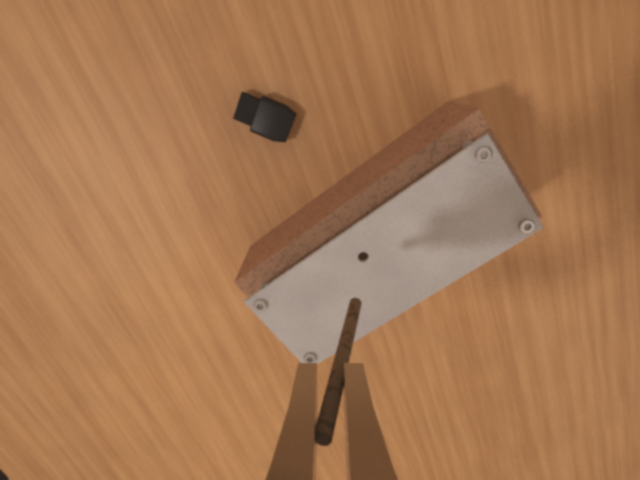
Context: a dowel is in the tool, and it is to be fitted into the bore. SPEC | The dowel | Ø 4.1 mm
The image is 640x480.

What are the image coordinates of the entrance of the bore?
[363, 257]
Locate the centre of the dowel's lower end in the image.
[355, 303]
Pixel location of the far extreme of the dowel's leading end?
[356, 308]
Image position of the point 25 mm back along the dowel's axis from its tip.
[344, 348]
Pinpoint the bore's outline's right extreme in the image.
[368, 256]
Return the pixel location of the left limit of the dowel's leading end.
[349, 303]
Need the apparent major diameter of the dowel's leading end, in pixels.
12
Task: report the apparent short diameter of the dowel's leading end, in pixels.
10
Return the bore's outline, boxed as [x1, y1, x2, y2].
[357, 252, 368, 262]
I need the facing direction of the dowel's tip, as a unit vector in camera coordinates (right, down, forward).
[0.21, -0.37, 0.90]
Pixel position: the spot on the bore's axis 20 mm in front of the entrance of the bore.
[367, 279]
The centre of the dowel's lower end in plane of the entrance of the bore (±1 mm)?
no
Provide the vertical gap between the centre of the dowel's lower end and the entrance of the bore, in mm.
36.0
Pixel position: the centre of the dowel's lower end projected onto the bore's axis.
[371, 302]
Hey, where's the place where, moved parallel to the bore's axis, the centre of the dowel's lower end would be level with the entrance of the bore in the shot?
[350, 257]
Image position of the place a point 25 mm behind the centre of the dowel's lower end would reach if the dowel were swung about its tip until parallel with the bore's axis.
[361, 350]
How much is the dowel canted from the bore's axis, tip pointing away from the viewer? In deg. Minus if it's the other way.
2
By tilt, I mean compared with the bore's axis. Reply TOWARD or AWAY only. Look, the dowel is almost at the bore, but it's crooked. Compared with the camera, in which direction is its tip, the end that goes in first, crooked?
AWAY
